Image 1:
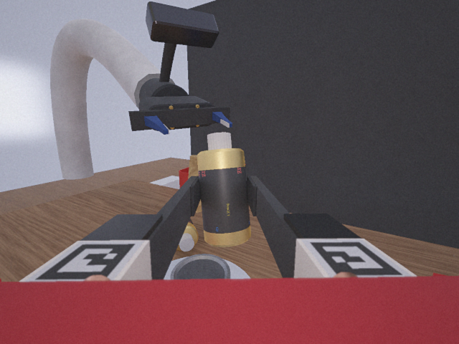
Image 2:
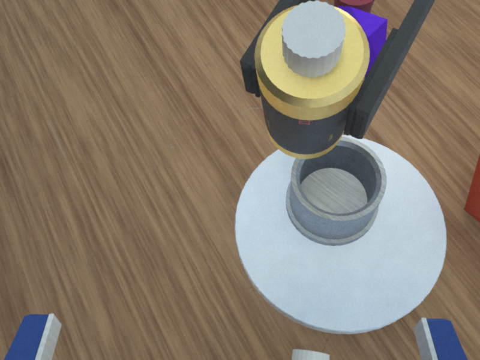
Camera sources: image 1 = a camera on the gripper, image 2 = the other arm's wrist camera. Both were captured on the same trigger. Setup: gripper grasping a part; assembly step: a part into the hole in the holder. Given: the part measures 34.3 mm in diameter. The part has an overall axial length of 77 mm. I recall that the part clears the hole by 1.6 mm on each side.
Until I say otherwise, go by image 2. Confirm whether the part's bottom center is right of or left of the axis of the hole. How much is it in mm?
19 mm left
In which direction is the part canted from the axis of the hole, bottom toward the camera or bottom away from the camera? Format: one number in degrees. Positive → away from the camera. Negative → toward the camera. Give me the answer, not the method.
14
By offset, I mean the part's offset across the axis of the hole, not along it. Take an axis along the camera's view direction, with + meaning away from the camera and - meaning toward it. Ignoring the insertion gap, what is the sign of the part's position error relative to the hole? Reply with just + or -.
+
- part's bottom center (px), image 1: (228, 239)
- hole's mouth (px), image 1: (200, 272)
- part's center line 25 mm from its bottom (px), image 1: (225, 205)
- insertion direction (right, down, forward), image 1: [-0.01, 0.97, 0.24]
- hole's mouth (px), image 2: (338, 176)
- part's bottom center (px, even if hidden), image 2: (305, 122)
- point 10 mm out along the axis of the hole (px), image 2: (340, 167)
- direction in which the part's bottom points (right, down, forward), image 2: [0.12, 0.20, 0.97]
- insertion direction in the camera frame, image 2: [0.08, 0.44, 0.90]
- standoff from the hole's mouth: 30 mm
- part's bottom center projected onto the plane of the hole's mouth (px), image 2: (301, 155)
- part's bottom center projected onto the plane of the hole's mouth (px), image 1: (227, 274)
